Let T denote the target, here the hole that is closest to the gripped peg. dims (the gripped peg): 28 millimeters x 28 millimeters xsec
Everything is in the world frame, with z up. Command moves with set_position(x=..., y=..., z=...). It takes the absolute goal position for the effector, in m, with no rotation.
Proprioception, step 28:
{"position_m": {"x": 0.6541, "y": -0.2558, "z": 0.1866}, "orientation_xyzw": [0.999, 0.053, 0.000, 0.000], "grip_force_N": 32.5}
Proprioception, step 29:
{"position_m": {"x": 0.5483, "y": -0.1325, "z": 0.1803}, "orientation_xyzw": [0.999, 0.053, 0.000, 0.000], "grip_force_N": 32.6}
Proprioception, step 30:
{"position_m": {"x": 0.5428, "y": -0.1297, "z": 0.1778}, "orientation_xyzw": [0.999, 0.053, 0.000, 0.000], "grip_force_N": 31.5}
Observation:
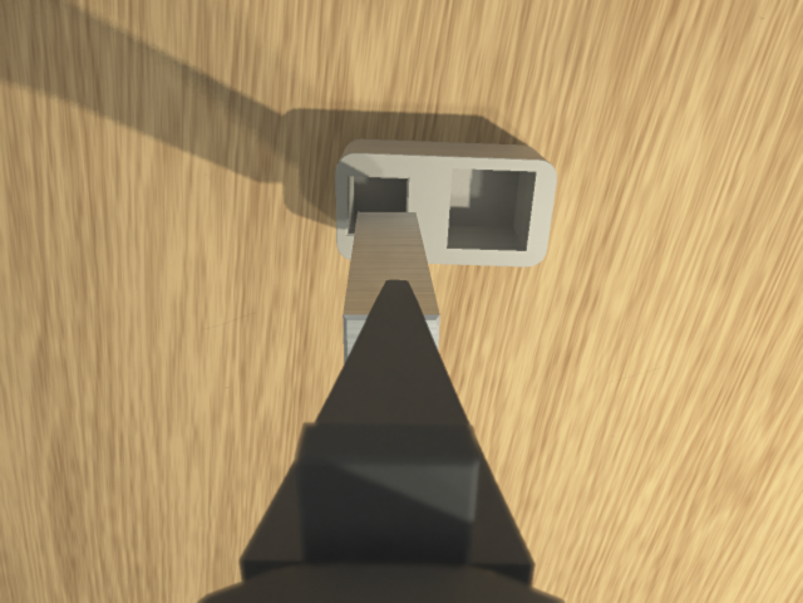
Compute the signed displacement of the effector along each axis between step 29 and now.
{"x": -0.0055, "y": 0.0028, "z": -0.0025}
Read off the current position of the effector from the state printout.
{"x": 0.5428, "y": -0.1297, "z": 0.1778}
